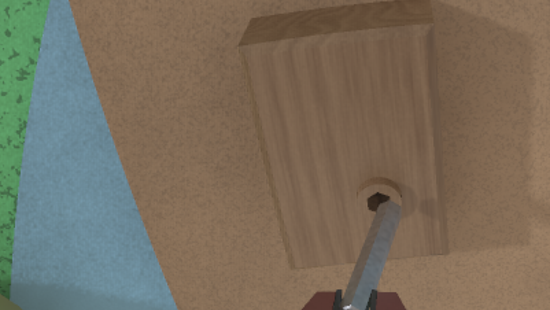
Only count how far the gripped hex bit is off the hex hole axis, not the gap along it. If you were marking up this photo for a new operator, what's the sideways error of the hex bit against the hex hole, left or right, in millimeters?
Right, 2.4 mm

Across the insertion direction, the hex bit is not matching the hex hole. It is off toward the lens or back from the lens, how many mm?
Toward the lens, 0.8 mm.

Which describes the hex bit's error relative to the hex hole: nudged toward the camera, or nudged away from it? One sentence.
It's nudged toward the camera.

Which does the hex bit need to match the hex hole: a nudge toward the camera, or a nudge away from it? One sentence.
It needs a nudge away from the camera.

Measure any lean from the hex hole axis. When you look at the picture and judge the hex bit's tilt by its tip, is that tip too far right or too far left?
The tip is too far right.

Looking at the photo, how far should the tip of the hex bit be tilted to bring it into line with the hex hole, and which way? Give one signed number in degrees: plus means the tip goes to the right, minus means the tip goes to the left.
-13°
